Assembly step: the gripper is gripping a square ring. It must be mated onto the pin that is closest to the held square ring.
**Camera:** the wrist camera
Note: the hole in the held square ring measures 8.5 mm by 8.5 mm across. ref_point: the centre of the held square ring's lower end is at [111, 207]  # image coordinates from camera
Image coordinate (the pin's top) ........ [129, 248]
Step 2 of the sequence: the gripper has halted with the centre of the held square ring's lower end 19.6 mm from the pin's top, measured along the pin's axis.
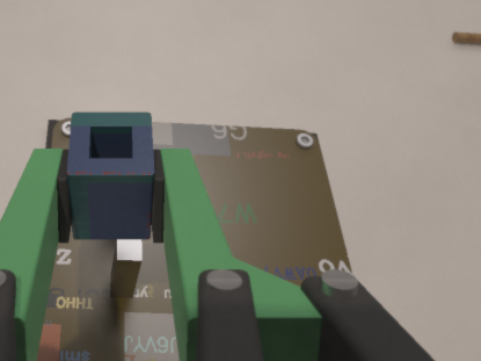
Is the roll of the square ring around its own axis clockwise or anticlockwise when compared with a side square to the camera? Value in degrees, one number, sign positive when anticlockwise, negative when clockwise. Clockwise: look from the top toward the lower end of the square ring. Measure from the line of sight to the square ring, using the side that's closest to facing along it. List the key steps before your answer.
Across its lower end, its midline runs from [74, 207] to [149, 207]
Square to the camera, that would run from [74, 208] to [149, 207]
So it's rolled about 1° clockwise
Final answer: -1
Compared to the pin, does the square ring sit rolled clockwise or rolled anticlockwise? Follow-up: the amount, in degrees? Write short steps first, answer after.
Across its lower end, its midline runs from [74, 207] to [149, 207]
Matched to the pin, that would run from [74, 207] to [149, 207]
So it's rolled about 0°
Final answer: 0 deg
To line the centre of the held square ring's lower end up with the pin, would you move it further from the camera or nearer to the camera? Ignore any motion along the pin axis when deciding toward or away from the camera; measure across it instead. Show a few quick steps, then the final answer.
Lower end at [111, 207], pin at [129, 248]
Gap along the axis ≈ 19.6 mm
Pushed straight on, it lands at [106, 247]
Its miss has a component of 3.6 px nearer to the camera
Scale that way ≈ 3.82 px/mm
Offset = 3.6 / 3.82 = 0.9 mm
Final answer: Further
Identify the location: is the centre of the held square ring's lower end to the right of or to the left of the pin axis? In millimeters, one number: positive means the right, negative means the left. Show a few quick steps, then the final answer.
Lower end at [111, 207], pin at [129, 248]
Gap along the axis ≈ 19.6 mm
Pushed straight on, it lands at [106, 247]
Its miss has a component of 22.8 px to the left
Scale that way ≈ 4.07 px/mm
Offset = 22.8 / 4.07 = 5.6 mm
Final answer: -5.6
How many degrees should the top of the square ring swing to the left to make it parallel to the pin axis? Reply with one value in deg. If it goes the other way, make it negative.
-6
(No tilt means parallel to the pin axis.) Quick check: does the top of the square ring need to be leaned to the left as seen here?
No.
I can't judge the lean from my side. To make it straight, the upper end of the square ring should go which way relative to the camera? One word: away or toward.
toward
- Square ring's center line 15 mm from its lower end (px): [111, 164]
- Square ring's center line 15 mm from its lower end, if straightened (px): [117, 171]
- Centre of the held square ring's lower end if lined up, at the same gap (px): [137, 208]
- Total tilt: 8 deg
